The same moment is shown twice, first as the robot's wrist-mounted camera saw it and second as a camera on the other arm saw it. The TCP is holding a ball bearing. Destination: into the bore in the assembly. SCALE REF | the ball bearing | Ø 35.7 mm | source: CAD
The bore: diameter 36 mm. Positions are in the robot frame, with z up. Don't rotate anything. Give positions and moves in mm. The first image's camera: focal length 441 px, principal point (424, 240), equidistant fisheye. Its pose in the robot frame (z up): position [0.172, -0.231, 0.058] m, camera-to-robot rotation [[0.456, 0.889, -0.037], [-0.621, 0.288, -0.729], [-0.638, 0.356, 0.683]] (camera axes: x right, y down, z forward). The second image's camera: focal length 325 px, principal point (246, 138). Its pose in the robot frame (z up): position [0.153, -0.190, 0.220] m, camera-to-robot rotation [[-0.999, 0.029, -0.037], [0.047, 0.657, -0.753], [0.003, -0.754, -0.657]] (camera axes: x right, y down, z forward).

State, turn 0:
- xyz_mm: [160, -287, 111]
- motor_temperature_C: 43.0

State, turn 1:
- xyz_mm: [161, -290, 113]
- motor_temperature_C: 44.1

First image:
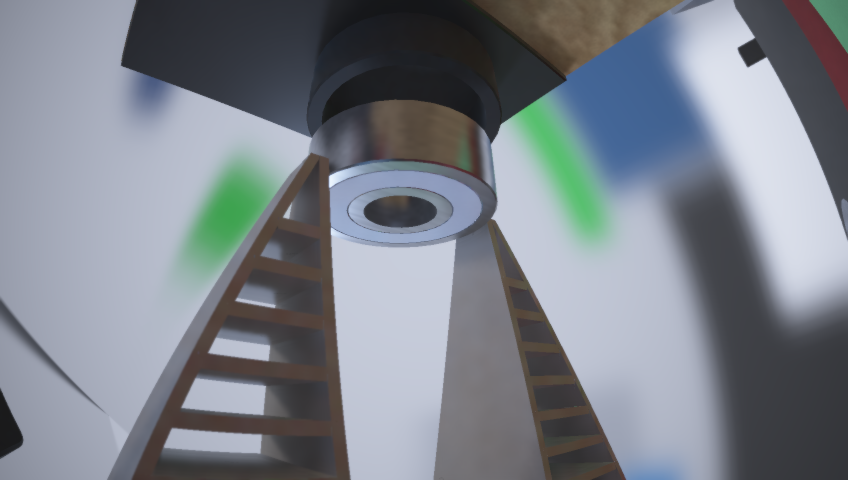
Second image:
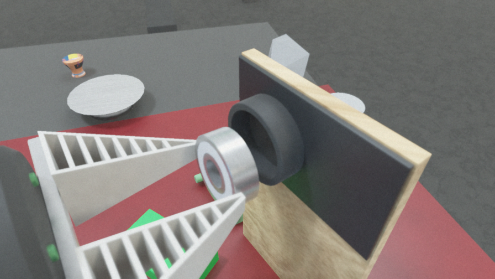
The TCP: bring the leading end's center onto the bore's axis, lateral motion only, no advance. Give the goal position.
[163, -293, 116]
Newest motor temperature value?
44.1 C
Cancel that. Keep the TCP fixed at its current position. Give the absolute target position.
[161, -290, 113]
